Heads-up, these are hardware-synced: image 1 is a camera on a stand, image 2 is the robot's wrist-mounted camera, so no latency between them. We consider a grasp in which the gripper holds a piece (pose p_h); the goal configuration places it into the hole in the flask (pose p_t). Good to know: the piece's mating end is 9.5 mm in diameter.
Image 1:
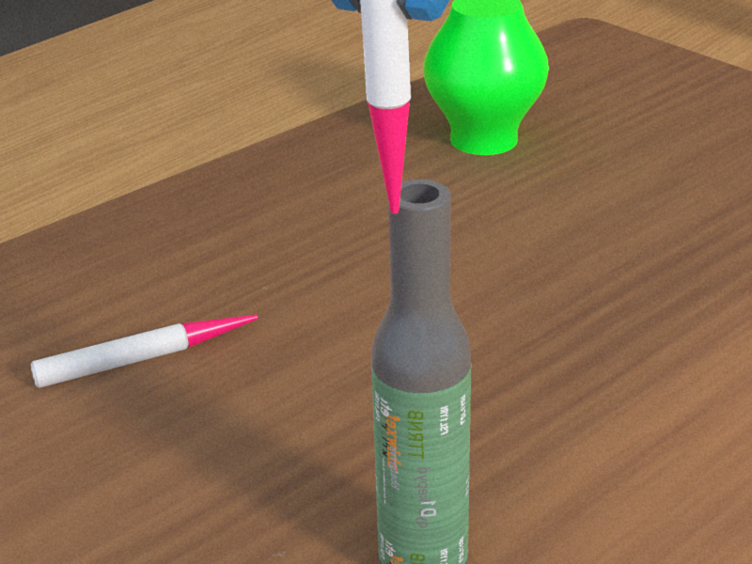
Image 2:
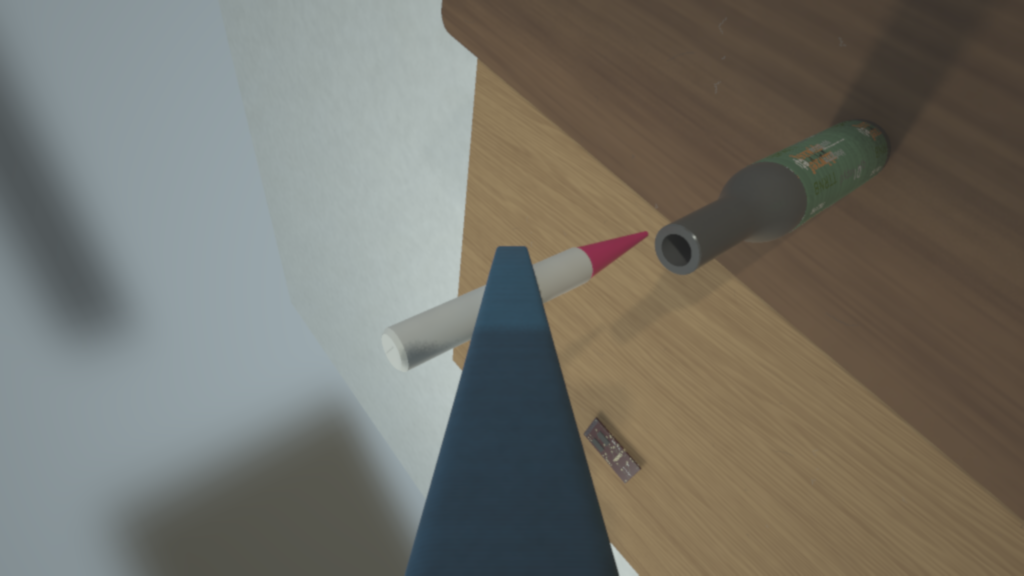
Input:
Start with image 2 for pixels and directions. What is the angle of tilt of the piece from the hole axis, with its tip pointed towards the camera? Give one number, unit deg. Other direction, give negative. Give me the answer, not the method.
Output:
-1
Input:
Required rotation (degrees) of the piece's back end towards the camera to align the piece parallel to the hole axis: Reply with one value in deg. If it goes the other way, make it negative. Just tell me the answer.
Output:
-1
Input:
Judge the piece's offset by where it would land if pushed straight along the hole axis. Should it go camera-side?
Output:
Yes.
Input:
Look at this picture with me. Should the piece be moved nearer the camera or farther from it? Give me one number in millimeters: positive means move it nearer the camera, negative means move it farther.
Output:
+6.8 mm
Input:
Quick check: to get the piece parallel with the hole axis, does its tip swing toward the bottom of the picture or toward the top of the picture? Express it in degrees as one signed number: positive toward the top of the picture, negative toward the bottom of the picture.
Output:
1
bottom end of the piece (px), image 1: [394, 211]
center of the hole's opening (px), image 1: [419, 193]
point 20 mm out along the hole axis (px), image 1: [418, 120]
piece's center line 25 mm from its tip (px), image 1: [389, 117]
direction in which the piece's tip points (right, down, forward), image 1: [0.05, 0.85, 0.53]
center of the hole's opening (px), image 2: [676, 250]
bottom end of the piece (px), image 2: [646, 233]
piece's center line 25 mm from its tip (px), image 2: [590, 259]
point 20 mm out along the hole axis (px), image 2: [632, 274]
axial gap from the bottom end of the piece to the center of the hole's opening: 0.2 mm
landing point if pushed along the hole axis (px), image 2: [646, 233]
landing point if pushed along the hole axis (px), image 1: [394, 212]
